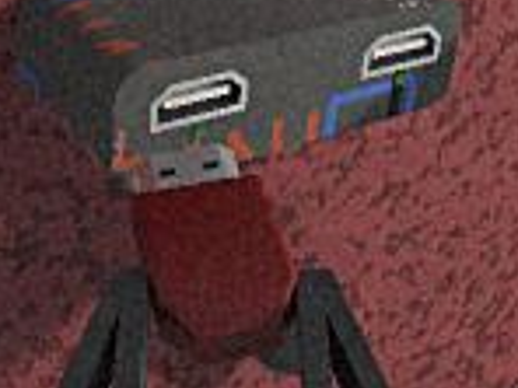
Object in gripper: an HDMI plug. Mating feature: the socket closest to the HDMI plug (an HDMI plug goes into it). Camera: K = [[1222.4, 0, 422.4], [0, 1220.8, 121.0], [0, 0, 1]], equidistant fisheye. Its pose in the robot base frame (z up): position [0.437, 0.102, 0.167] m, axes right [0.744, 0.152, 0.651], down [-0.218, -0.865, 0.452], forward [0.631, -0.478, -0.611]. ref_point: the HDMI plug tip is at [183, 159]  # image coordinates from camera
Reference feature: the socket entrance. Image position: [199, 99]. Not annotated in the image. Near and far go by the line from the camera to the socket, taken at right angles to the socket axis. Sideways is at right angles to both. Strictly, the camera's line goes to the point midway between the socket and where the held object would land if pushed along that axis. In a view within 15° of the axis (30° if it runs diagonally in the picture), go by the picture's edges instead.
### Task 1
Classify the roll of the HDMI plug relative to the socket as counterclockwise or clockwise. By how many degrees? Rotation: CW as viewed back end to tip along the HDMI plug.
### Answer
Counterclockwise, 9°
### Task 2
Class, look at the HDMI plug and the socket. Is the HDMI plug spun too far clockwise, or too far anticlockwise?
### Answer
anticlockwise
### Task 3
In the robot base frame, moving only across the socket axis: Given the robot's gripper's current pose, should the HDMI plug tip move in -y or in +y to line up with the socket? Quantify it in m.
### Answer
+y, 0.0048 m
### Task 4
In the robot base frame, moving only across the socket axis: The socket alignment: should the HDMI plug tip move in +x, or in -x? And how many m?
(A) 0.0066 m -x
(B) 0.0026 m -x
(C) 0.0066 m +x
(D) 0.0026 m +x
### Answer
C
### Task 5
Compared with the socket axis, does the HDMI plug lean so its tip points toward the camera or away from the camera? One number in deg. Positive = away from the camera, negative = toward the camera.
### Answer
5
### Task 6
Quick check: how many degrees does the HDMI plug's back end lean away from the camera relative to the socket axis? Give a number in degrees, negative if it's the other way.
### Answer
-5
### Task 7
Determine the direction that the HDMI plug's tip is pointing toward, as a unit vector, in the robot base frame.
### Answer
[0.32, 0.20, -0.93]
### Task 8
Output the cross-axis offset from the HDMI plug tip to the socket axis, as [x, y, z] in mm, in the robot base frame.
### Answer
[6.6, 4.8, 0.0]
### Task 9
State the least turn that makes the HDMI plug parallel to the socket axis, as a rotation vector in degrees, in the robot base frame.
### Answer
[-12, 19, 0]
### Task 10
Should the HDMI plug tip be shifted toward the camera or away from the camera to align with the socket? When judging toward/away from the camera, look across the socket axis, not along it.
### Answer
Away
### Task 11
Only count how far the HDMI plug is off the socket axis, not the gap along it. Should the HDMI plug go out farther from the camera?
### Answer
Yes
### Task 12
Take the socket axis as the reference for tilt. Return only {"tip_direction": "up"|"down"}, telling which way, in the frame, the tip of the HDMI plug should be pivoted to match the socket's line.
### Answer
{"tip_direction": "down"}
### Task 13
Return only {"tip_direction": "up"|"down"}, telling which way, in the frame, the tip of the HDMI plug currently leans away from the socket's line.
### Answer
{"tip_direction": "up"}
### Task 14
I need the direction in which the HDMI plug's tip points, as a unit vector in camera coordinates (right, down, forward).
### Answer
[-0.34, -0.66, 0.67]
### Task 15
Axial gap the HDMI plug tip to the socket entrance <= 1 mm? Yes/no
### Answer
No
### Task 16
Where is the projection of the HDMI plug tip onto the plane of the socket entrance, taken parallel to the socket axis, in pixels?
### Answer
[159, 137]
